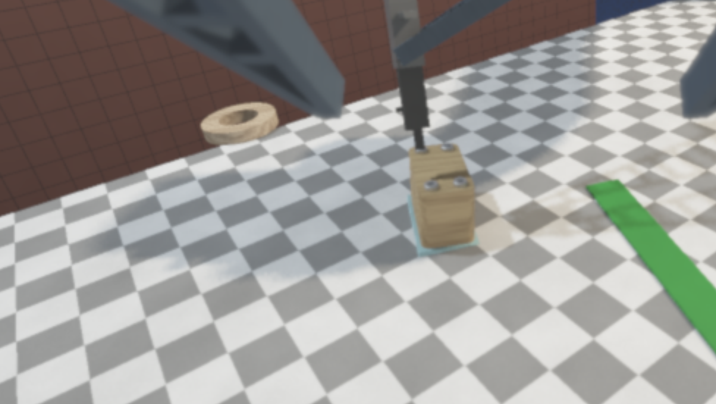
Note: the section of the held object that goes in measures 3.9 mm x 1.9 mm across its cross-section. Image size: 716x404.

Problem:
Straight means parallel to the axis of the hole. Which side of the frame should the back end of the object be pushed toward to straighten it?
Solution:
Right
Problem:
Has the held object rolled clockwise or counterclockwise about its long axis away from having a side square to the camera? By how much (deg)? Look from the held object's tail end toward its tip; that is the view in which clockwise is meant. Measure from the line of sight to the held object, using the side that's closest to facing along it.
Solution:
Hard to tell from this view: somewhere between 21.0 deg clockwise and 50.0 deg counterclockwise. I'd look again from closer, or from another side.
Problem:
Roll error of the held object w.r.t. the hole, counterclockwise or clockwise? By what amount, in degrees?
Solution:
Hard to tell from this view: somewhere between 39.0 deg clockwise and 32.0 deg counterclockwise. I'd look again from closer, or from another side.
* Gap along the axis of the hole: 12 mm
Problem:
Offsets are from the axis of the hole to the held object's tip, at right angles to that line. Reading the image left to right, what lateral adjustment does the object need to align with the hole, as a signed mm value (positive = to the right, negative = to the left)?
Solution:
+6 mm
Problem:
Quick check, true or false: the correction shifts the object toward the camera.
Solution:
True
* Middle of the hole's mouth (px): (436, 178)
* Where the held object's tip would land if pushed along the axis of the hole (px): (421, 174)
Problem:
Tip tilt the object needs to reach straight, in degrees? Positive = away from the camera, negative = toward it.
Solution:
+15.8°
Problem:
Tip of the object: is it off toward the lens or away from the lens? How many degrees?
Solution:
Toward the lens, 15.8°
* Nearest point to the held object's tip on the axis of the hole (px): (435, 153)
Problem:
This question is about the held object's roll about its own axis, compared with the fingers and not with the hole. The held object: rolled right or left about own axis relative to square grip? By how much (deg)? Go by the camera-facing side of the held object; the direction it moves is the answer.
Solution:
Can't tell exactly from this view: probably between 19.0 deg left and 53.0 deg right. I'd look again from closer, or from another side.
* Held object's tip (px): (420, 149)
